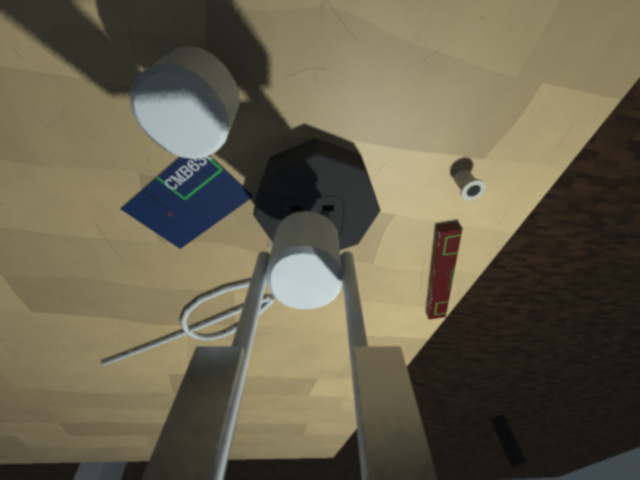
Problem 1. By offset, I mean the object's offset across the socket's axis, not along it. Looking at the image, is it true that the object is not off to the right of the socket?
Yes
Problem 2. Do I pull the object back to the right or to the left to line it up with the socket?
right
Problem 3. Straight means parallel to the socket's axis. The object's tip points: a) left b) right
b
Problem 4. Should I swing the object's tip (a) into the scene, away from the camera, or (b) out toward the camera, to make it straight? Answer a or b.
b
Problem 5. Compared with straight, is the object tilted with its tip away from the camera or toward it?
It's tilted with its tip away from the camera.
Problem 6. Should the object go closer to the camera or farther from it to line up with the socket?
Farther
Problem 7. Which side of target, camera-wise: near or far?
Near.
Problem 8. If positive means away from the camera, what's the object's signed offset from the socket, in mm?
-5 mm
